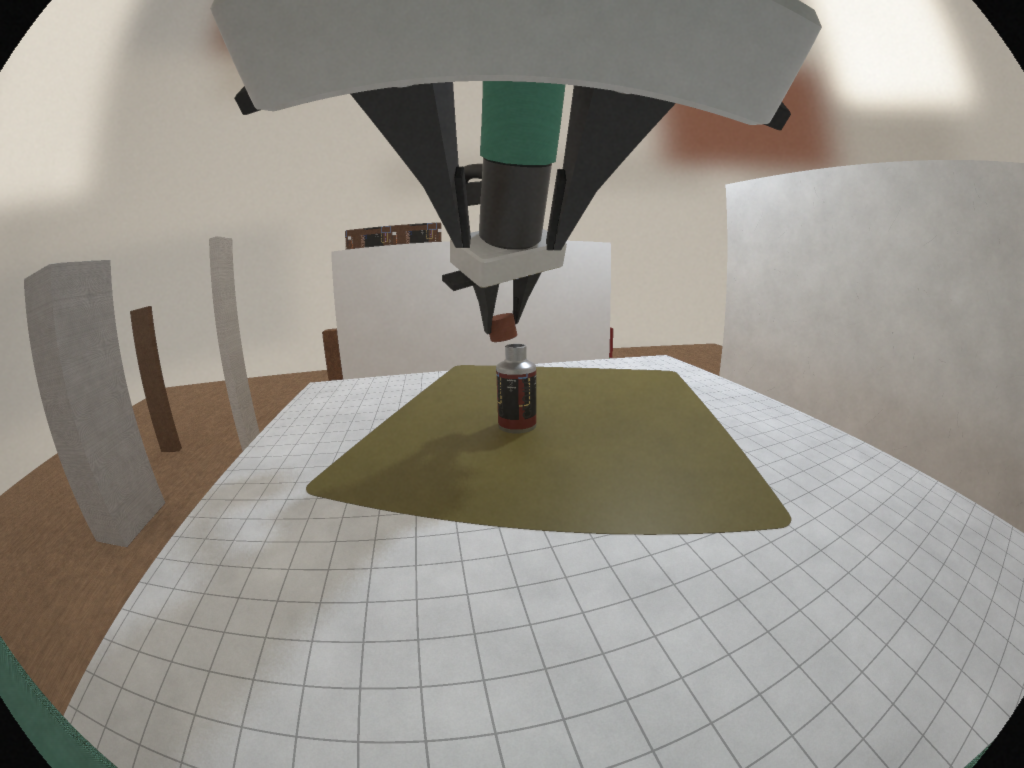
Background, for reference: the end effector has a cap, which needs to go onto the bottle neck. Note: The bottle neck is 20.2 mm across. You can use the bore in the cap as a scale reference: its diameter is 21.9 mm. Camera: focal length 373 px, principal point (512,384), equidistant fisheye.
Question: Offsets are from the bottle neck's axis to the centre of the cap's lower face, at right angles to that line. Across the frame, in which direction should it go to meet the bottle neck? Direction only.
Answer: right

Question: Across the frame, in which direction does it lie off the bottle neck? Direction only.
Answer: left

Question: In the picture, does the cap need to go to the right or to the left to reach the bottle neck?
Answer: It needs to go to the right.

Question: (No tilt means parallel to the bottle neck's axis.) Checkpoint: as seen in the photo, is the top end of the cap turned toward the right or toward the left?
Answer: left

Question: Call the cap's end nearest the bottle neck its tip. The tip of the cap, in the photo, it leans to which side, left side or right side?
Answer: right

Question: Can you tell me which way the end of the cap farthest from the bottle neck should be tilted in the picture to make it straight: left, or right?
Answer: Right

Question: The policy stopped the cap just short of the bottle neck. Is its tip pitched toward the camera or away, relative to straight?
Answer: Its tip is pitched away from the camera.

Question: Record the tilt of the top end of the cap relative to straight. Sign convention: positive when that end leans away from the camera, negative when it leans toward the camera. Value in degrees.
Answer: -4°

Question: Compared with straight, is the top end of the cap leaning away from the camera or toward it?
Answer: Toward

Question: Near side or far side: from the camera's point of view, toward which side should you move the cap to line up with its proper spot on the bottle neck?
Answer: Near side
